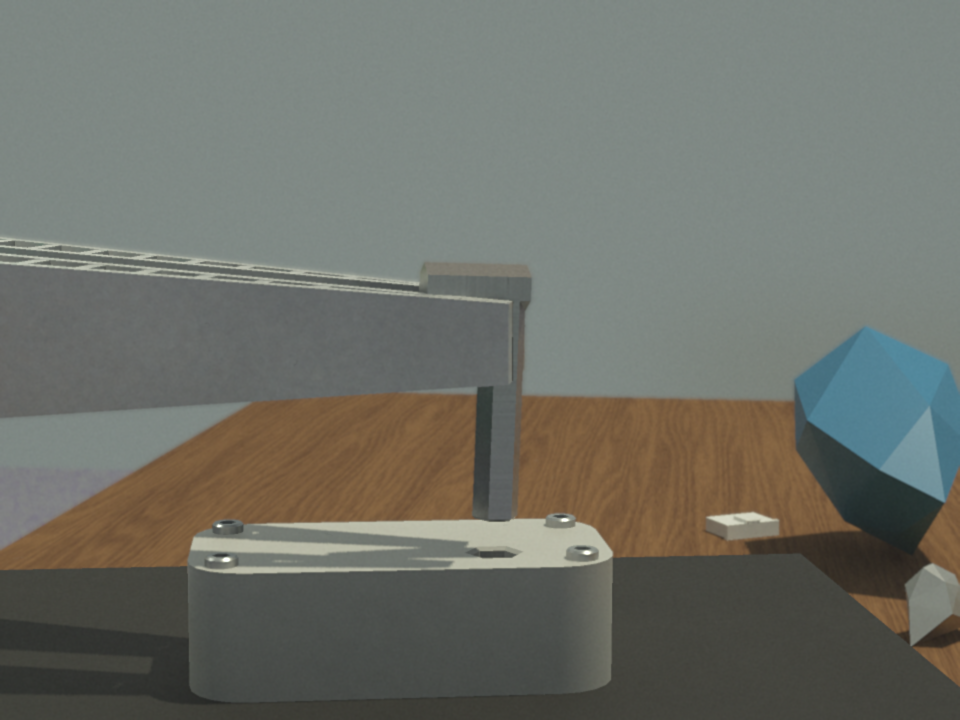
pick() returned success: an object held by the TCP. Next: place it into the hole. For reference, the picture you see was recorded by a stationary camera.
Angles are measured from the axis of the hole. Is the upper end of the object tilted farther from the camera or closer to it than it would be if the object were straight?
farther
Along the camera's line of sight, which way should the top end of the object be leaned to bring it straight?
Toward the camera
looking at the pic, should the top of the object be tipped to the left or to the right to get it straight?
left
